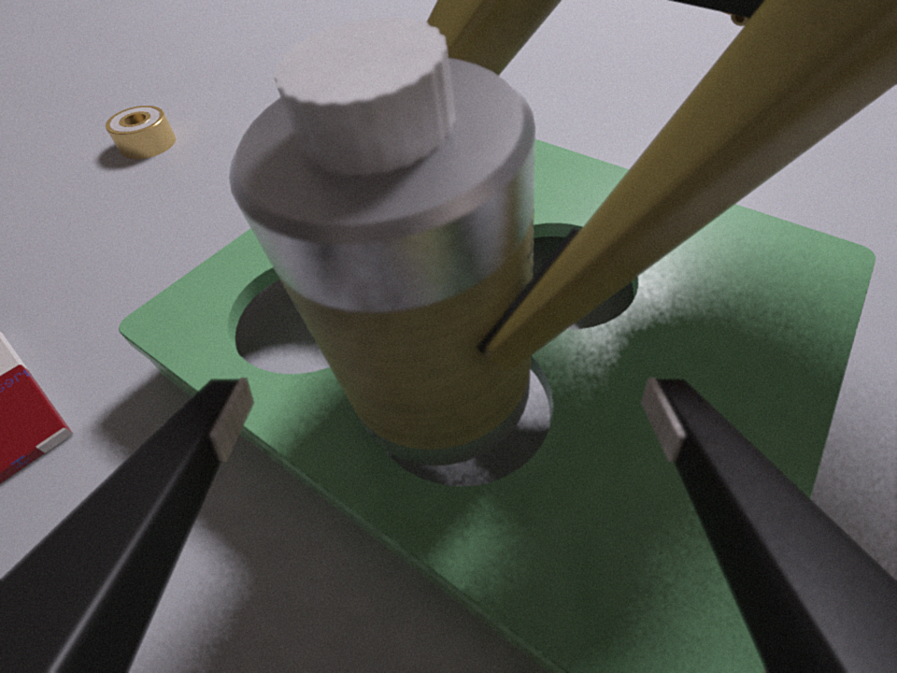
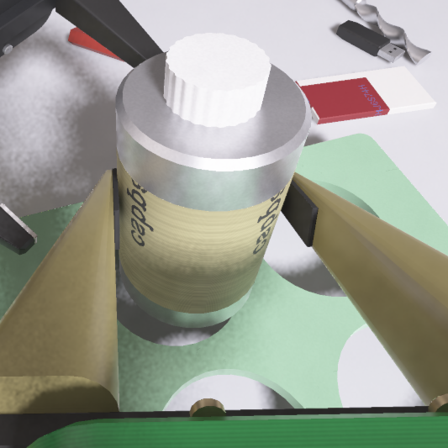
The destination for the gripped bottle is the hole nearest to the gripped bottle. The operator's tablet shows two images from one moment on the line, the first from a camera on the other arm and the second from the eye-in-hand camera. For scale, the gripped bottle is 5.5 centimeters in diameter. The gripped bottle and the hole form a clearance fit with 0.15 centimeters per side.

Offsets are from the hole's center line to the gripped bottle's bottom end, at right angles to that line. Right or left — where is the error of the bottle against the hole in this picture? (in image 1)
Left
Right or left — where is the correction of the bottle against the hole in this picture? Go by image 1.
Right
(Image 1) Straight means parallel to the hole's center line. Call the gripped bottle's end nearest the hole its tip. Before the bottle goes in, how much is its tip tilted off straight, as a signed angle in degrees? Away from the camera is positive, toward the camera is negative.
+2°
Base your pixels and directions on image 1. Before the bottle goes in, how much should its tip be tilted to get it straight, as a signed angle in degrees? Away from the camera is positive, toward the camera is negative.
-2°
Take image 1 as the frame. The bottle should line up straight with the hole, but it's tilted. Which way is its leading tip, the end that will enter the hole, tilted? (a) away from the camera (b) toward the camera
a
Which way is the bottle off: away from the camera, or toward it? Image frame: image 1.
away
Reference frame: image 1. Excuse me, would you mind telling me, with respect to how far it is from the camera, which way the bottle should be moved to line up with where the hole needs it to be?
Nearer the camera
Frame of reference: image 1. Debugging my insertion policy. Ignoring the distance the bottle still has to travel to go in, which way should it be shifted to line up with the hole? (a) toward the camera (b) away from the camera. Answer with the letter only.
a
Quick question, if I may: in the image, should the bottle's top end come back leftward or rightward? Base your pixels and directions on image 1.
It should come back 5° rightward.
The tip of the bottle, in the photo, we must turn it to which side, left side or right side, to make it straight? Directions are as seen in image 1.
left
